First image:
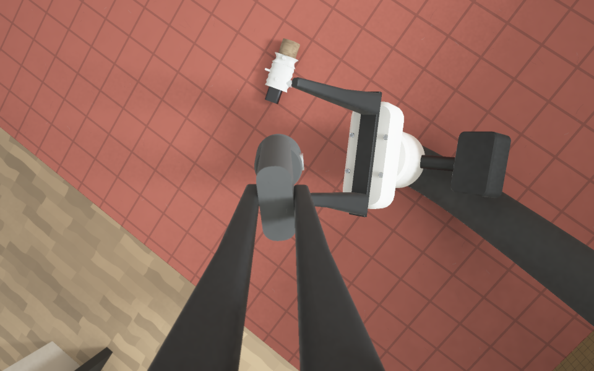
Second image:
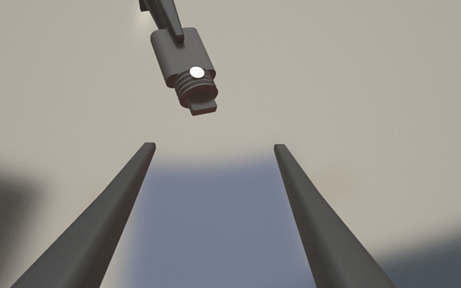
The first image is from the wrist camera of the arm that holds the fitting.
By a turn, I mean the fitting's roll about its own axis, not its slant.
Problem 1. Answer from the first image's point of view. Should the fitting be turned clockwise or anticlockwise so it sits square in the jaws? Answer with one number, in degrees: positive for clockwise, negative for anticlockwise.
6
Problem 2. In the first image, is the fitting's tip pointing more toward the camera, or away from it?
away
